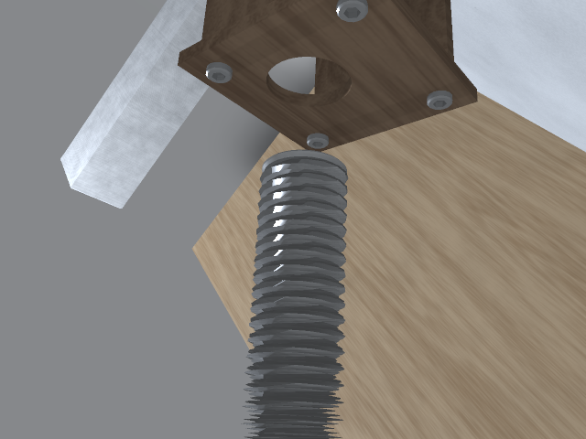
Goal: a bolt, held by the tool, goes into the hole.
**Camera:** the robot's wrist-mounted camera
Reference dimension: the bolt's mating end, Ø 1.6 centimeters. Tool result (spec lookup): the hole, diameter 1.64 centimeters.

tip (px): (304, 168)
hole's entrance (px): (308, 83)
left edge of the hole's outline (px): (266, 81)
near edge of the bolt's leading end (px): (305, 149)
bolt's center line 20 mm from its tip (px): (299, 275)
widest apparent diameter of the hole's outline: 85 px
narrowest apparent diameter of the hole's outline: 50 px
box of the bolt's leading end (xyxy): [264, 149, 344, 185]
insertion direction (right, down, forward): [0.05, -0.93, 0.36]
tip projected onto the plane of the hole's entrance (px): (308, 83)

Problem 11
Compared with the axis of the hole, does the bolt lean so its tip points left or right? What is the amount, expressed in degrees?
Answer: 0 deg

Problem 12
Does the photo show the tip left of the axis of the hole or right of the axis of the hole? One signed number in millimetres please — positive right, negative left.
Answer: 0
